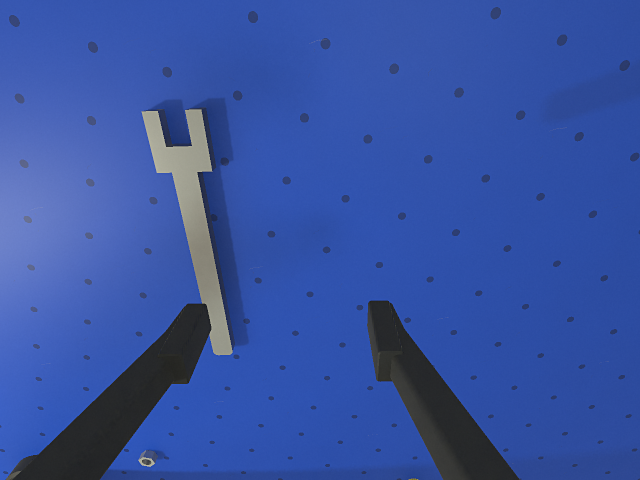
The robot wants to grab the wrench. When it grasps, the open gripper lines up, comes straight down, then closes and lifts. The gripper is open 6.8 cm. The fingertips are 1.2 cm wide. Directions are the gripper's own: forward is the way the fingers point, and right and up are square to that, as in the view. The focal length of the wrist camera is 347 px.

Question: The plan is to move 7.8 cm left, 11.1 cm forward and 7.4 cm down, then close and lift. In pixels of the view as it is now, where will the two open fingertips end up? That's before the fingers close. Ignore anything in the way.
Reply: (169, 301) and (252, 300)

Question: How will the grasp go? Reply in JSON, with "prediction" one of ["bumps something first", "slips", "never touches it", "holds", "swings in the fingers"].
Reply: {"prediction": "never touches it"}

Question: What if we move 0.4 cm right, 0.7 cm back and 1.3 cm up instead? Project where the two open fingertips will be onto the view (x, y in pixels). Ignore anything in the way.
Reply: (209, 300) and (381, 297)

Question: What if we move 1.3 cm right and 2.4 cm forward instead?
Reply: (251, 283) and (389, 281)

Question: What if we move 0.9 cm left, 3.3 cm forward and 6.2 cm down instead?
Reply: (227, 363) and (342, 362)

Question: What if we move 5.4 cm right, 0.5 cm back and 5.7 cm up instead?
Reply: (333, 191) and (534, 186)

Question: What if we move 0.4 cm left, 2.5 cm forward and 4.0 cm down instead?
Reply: (227, 344) and (351, 342)

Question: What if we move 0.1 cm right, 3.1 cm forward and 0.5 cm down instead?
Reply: (230, 285) and (362, 283)

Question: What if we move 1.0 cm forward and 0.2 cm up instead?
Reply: (215, 299) and (365, 297)

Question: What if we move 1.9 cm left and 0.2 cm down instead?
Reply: (166, 321) and (322, 318)
